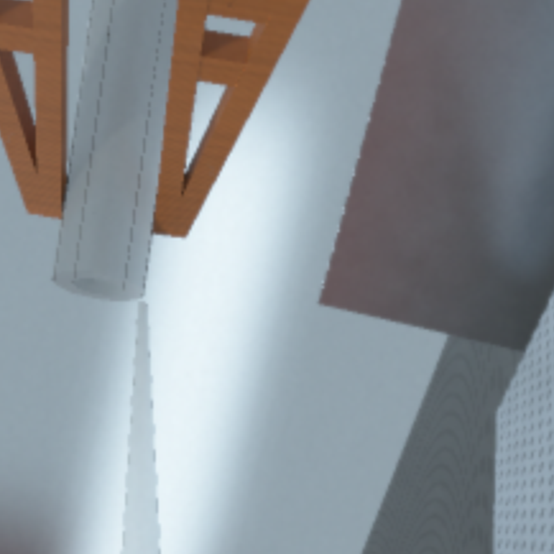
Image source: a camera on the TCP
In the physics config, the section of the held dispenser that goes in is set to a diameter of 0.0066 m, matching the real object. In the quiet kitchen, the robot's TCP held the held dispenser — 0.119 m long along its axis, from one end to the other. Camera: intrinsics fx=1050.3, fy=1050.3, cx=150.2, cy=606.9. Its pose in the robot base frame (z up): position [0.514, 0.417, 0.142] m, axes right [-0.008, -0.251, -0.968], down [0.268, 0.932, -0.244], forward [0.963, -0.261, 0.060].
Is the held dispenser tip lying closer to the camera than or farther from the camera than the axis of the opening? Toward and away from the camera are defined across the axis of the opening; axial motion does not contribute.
farther
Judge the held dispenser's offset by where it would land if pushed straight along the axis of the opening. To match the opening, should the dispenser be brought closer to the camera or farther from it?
Closer
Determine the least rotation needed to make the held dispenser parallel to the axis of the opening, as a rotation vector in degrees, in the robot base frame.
[8, -4, -13]
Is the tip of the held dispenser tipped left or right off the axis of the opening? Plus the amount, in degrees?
7° left
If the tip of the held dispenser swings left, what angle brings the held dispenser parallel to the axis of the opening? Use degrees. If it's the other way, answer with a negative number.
-7
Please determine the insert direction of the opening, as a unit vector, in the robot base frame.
[-0.29, -0.95, 0.10]
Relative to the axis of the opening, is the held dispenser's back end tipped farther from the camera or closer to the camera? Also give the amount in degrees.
14° closer
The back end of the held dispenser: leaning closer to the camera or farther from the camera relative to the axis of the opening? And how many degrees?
14° closer
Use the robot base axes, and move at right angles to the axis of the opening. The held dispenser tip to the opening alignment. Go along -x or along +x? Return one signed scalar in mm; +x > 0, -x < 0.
-4.2
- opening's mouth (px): [98, 286]
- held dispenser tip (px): [142, 303]
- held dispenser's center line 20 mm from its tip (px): [141, 438]
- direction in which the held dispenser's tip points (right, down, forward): [0.01, -0.98, 0.21]
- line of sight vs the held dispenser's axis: 62°
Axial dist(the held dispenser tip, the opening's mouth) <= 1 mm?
yes
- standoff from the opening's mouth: 0.3 mm
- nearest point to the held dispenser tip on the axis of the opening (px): [98, 289]
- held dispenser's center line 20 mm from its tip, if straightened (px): [122, 445]
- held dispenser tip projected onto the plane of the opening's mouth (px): [143, 301]
